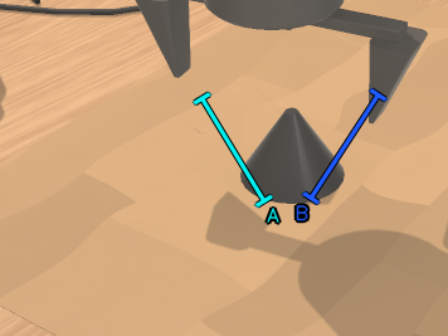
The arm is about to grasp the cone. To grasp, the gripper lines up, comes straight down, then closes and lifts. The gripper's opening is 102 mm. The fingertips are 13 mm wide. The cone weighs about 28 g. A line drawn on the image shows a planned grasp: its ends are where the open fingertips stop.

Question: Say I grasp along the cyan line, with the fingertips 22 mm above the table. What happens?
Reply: The fingers miss it, and close on air.
